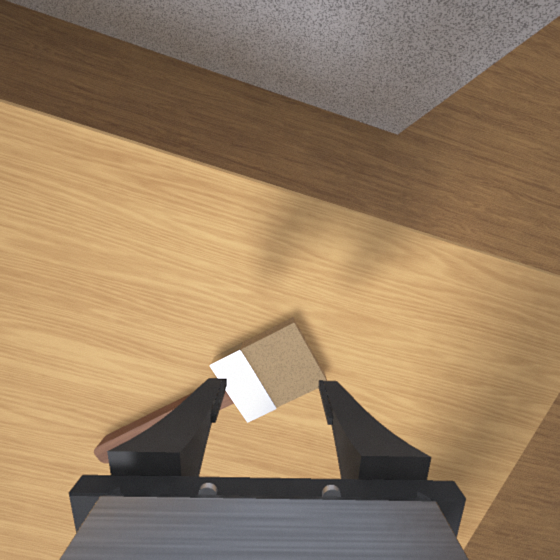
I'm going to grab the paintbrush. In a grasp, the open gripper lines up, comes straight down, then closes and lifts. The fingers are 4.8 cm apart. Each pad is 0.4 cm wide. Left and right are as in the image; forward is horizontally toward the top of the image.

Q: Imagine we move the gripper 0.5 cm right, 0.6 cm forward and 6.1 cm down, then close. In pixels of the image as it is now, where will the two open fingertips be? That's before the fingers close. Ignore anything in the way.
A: [249, 324] and [312, 326]

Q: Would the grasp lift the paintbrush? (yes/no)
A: no

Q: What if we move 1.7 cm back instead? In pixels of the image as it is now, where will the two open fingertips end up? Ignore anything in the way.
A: [229, 409] and [317, 411]

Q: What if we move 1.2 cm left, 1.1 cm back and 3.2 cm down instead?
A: [219, 365] and [292, 367]

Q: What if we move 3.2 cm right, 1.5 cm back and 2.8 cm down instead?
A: [286, 375] and [360, 377]

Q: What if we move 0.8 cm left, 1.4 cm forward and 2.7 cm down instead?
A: [222, 335] and [300, 337]

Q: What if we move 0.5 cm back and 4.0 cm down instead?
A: [239, 351] and [308, 353]

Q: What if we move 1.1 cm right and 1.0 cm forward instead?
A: [247, 364] and [339, 366]

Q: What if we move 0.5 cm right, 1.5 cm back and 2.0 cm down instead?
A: [243, 383] and [320, 385]
